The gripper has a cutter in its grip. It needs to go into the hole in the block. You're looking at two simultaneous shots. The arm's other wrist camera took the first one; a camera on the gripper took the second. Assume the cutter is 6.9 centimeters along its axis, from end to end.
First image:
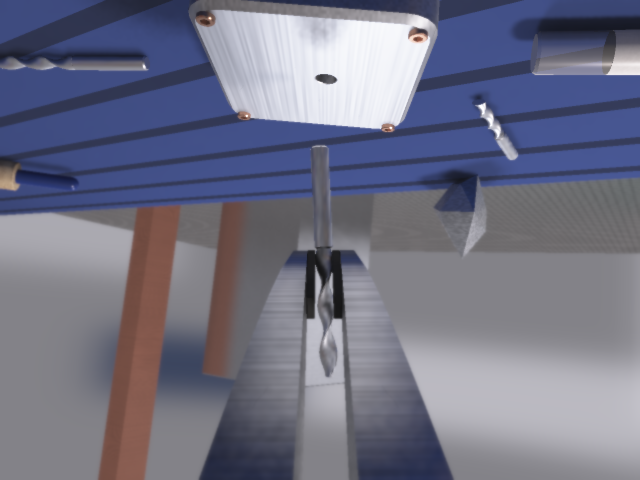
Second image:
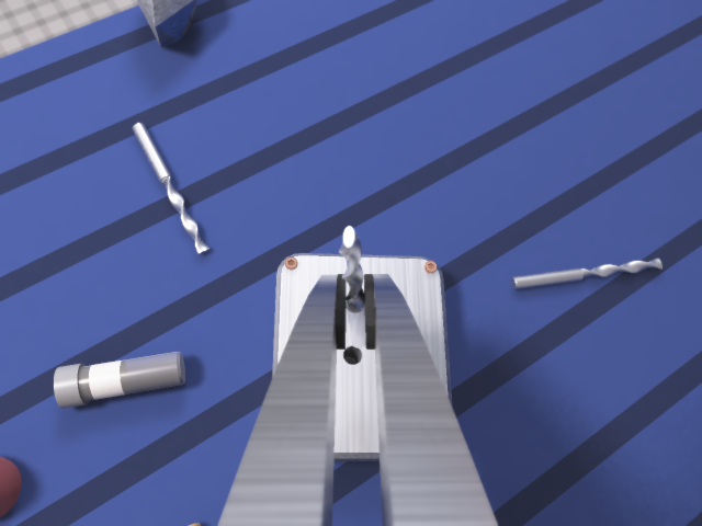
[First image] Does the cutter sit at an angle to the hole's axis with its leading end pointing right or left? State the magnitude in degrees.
Left, 8 degrees

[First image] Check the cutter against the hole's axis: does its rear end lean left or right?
Right

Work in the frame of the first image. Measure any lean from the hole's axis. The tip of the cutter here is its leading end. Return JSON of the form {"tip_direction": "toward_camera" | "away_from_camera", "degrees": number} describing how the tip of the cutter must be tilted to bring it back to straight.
{"tip_direction": "away_from_camera", "degrees": 5}
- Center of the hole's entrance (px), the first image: x=325, y=79
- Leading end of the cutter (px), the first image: x=319, y=146
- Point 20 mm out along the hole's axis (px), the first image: x=320, y=140
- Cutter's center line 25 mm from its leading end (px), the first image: x=322, y=228
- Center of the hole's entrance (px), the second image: x=352, y=355
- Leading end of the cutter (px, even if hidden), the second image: x=359, y=340
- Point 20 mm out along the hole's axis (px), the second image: x=358, y=341
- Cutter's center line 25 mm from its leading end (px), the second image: x=356, y=311
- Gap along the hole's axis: 22 mm
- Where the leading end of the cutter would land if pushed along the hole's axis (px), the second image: x=352, y=355
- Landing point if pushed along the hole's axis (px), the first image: x=325, y=79
